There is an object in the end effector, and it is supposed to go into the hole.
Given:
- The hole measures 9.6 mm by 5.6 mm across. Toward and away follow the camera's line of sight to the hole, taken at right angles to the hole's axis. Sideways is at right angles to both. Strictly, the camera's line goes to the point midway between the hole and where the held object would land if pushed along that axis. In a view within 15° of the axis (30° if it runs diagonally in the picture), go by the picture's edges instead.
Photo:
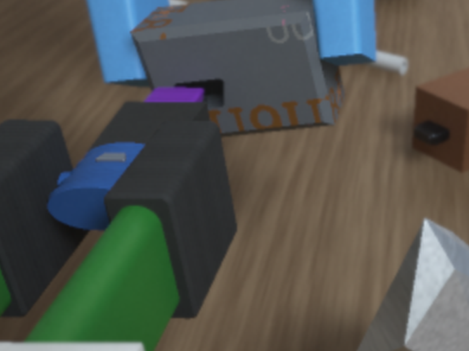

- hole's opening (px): (202, 95)
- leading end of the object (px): (181, 99)
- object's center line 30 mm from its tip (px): (119, 179)
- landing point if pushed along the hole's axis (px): (183, 97)
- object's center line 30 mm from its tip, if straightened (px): (119, 179)
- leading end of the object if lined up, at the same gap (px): (200, 97)
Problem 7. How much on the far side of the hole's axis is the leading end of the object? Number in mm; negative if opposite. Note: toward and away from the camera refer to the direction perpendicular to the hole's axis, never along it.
3
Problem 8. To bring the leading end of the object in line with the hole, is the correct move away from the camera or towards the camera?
towards
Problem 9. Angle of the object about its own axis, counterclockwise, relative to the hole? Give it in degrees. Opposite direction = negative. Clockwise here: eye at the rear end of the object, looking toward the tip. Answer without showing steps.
-7
